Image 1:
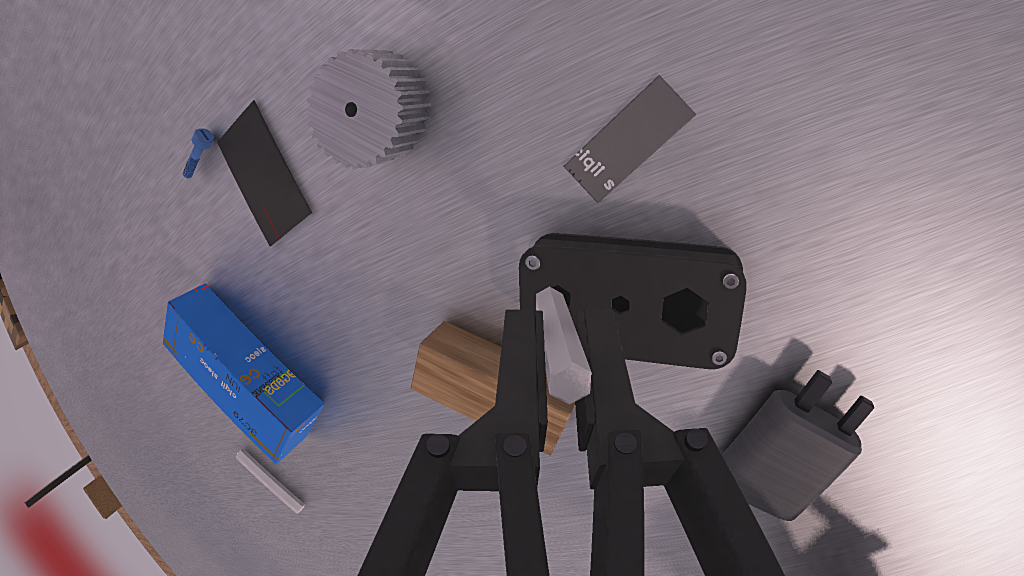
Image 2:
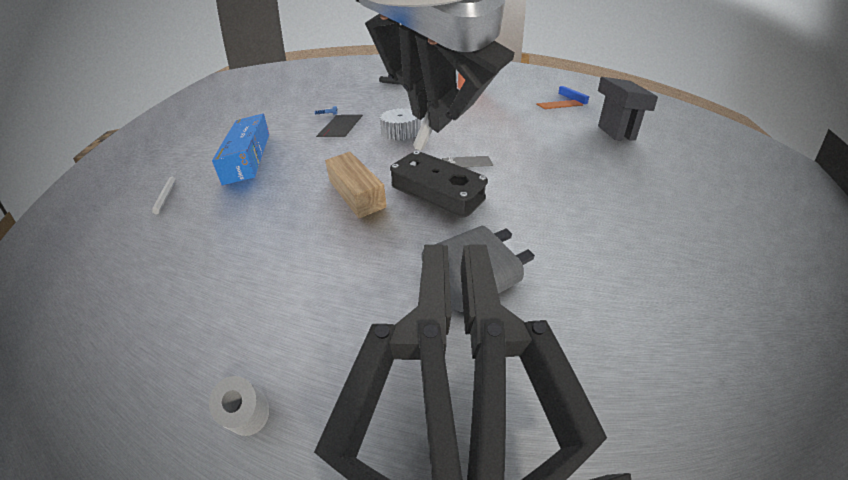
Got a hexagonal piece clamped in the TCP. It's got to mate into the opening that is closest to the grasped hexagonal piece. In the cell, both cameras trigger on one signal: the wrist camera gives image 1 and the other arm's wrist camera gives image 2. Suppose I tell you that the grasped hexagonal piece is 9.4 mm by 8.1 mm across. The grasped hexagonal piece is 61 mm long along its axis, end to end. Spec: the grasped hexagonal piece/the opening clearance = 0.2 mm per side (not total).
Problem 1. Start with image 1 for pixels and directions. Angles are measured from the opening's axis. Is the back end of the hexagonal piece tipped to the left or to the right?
right
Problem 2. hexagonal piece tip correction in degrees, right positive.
20
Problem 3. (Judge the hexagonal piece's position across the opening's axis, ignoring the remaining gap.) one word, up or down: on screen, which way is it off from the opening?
up
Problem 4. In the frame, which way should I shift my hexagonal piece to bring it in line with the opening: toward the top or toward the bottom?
bottom
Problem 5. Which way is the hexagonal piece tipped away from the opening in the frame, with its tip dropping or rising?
dropping
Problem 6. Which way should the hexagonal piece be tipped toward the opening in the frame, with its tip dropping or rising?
rising
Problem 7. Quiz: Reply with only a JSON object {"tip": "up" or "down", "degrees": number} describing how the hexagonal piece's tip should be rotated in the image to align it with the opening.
{"tip": "up", "degrees": 8}
